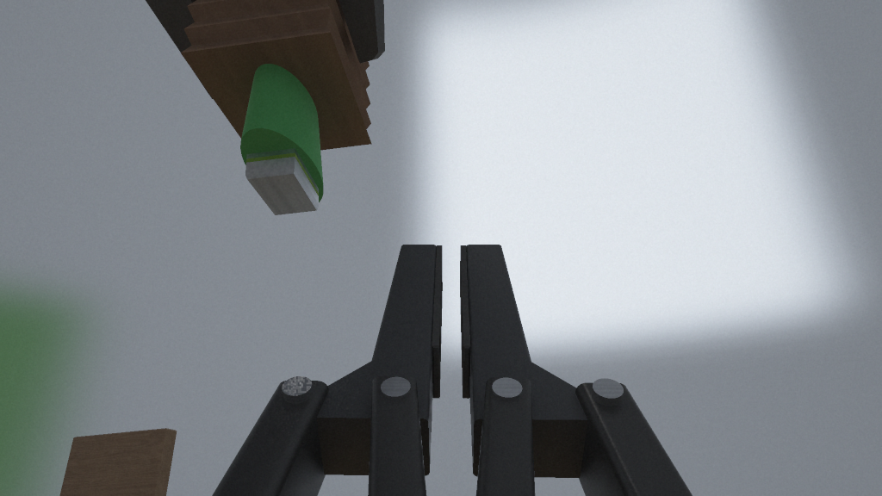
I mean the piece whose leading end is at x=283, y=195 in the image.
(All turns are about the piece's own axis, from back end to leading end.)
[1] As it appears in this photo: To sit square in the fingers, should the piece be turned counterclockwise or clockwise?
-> counterclockwise
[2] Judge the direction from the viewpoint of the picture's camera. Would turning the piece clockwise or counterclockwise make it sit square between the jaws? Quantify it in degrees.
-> counterclockwise, 11 degrees
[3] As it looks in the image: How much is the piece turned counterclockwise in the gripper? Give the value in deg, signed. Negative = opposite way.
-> -11
